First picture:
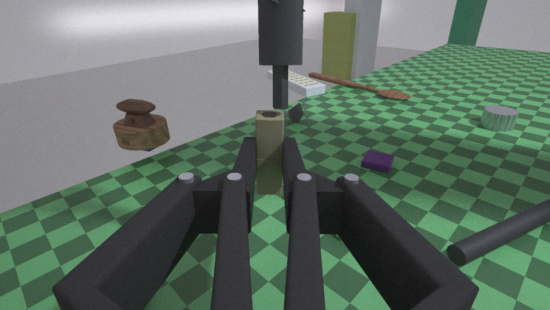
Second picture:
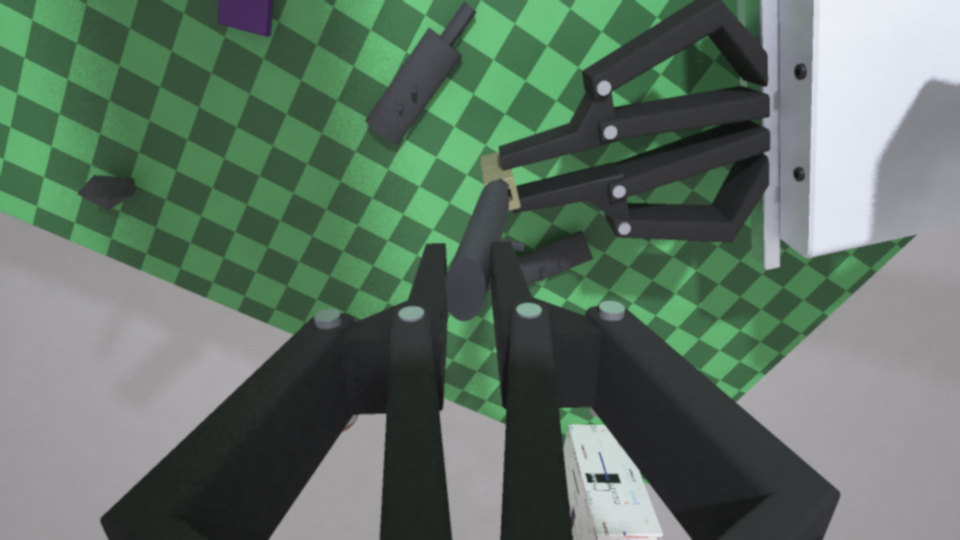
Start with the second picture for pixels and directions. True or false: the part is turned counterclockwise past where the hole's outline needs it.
False

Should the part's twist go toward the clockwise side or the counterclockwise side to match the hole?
counterclockwise

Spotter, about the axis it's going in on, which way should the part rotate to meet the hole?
Counterclockwise

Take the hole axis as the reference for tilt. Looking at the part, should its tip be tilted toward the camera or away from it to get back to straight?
away

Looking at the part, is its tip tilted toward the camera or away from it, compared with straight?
toward

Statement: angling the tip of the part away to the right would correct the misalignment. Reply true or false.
false

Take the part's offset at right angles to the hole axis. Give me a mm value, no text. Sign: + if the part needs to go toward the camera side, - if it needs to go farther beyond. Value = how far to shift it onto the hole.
-4
